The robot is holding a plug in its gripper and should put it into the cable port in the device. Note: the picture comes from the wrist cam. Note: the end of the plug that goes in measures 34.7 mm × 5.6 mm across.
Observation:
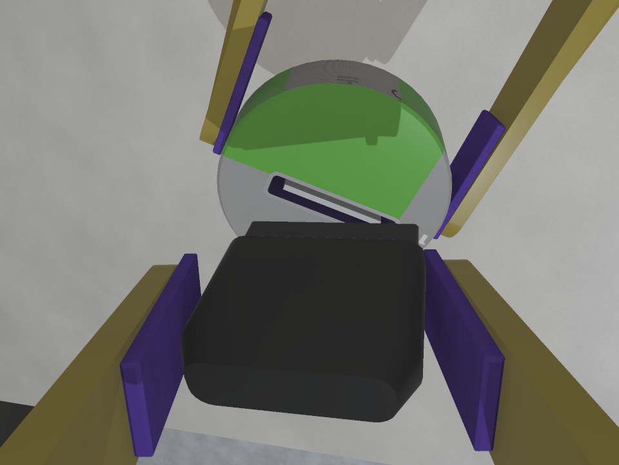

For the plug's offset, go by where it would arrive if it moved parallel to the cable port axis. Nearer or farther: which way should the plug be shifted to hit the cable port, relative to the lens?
Farther
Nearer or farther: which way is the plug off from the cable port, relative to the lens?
Nearer
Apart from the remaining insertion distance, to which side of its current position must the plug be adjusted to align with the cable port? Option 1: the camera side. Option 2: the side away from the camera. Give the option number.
2
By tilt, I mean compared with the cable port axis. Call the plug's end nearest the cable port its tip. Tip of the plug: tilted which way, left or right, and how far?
7.1° to the right
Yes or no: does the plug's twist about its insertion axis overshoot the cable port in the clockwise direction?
No
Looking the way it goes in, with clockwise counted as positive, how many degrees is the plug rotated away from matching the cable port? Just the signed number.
-29.3
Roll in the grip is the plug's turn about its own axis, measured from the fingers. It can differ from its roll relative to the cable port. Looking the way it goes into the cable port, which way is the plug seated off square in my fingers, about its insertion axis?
Counterclockwise
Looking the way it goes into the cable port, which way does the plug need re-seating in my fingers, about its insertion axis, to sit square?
Clockwise
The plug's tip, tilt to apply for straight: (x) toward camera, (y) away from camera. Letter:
x
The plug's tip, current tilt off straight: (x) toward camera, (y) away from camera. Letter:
y
